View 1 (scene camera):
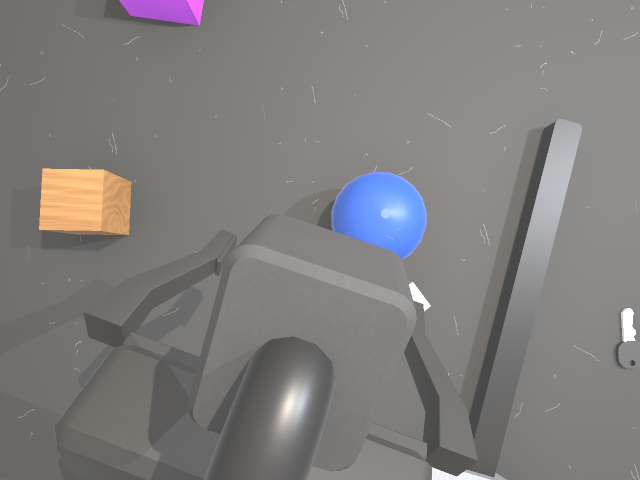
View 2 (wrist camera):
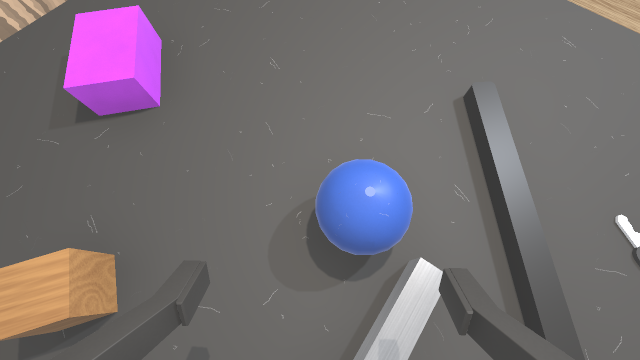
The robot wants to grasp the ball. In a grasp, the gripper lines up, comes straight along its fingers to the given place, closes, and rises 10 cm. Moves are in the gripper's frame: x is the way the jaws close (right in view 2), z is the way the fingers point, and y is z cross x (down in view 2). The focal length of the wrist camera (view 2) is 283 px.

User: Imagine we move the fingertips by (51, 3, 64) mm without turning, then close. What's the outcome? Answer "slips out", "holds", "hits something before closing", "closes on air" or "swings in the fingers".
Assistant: hits something before closing
